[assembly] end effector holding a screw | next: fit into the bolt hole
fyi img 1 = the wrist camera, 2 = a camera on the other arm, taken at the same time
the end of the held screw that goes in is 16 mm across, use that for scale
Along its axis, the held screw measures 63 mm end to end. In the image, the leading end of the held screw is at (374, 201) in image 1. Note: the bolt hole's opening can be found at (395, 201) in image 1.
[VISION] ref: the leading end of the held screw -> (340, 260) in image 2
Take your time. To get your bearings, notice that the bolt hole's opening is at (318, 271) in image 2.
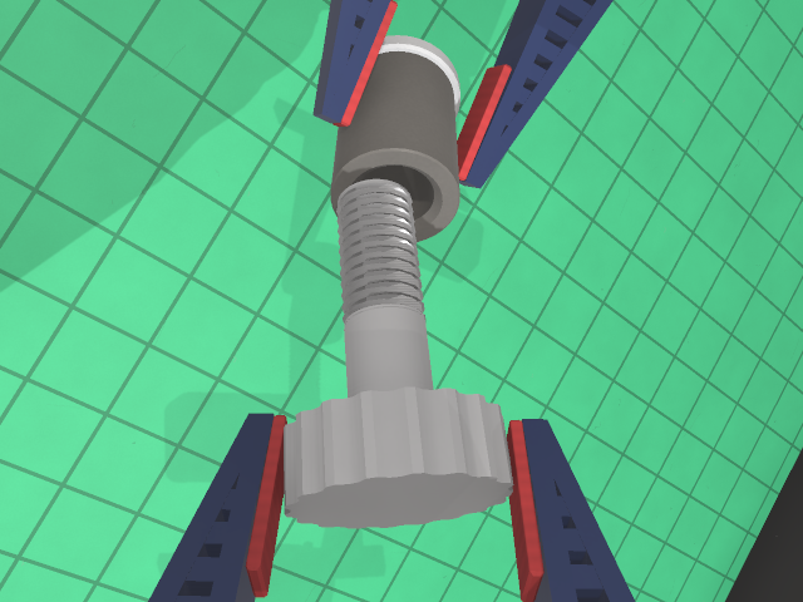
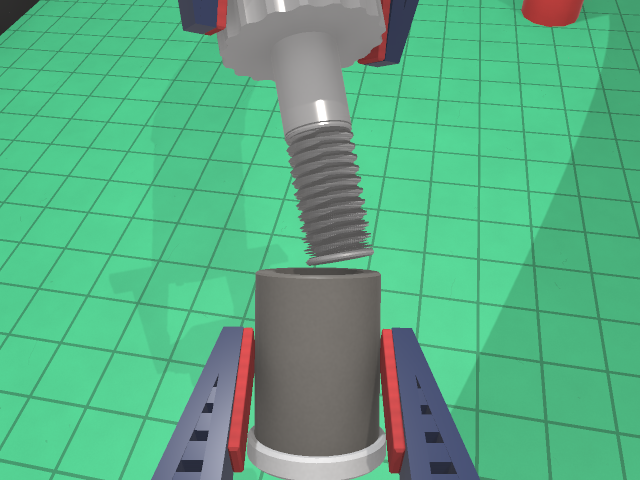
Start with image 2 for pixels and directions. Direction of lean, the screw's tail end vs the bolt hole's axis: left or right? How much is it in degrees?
Left, 10°
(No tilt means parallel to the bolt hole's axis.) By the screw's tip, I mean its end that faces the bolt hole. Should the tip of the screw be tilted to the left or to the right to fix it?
The tip should be tilted to the left.
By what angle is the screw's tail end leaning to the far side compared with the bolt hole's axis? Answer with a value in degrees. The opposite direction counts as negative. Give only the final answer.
+6
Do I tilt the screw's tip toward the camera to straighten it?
No.
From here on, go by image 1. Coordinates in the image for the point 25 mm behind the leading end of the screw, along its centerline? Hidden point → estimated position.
(383, 305)
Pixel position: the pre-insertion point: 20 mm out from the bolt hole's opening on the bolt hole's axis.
(393, 270)
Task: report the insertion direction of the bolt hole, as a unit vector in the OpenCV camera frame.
[0.02, -0.78, 0.63]
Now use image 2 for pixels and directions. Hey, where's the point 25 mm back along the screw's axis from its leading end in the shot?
(321, 151)
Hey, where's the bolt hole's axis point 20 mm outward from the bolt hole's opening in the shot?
(319, 181)
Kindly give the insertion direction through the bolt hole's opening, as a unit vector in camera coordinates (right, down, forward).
[-0.01, 1.00, 0.02]
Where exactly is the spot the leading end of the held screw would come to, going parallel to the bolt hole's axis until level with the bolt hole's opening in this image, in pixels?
(340, 271)
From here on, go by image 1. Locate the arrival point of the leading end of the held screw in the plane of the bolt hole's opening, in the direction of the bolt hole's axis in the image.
(374, 192)
